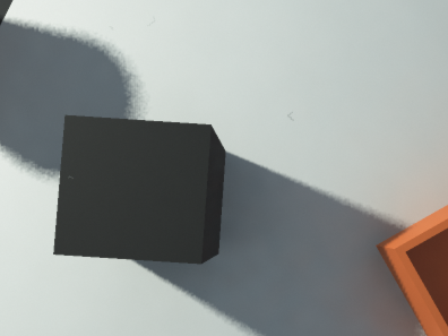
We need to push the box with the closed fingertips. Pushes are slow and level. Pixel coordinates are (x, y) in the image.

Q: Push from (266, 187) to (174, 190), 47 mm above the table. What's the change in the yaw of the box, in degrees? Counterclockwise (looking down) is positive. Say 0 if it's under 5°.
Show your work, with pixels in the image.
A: In the image, it goes mostly left.
The center of mass is at (153, 194). Projected to the push's height, it's at (149, 193).
The push's line passes through the center of mass.
Pushing left, through the center of mass, slides it with almost no turn.
Answer: 0
